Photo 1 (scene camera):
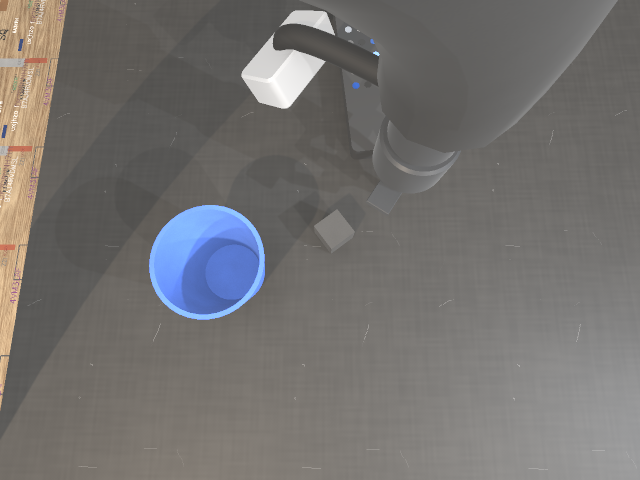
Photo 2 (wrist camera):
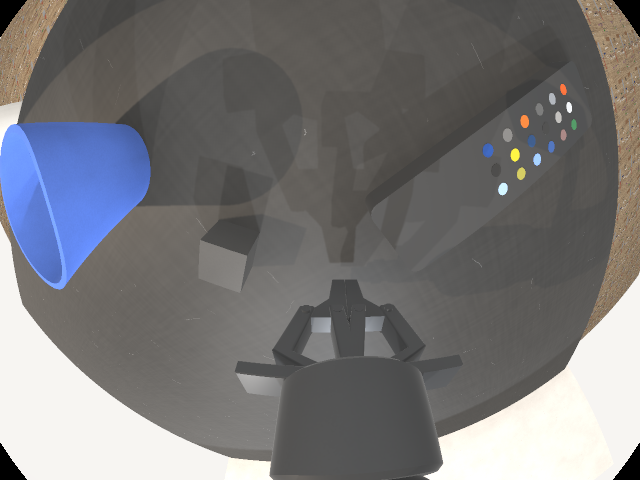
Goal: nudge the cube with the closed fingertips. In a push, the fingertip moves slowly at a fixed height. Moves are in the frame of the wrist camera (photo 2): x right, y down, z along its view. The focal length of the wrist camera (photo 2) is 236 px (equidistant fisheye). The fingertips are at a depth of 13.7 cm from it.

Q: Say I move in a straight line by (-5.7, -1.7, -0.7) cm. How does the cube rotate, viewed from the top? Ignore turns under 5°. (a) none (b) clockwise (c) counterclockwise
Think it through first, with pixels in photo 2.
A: The push goes from (344, 286) to (245, 259).
In photo 2, it goes mostly left.
The center of mass is at (228, 255).
The push's line passes through the center of mass.
Pushing left, through the center of mass, slides it with almost no turn.
Answer: a
